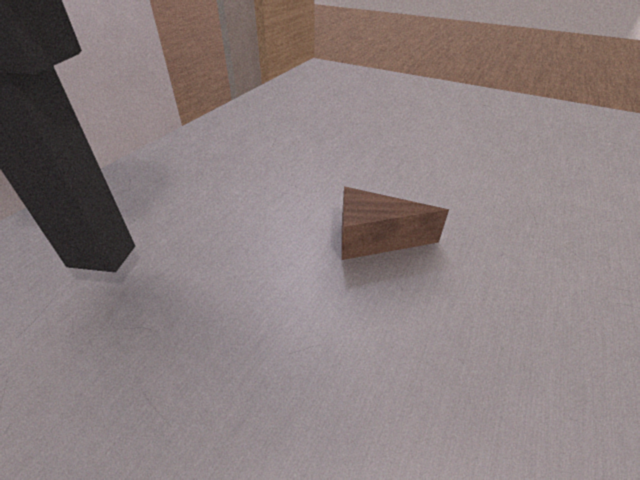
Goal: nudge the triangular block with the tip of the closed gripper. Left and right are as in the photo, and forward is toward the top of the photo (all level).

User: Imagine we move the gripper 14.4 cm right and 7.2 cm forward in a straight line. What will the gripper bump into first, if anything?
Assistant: The triangular block
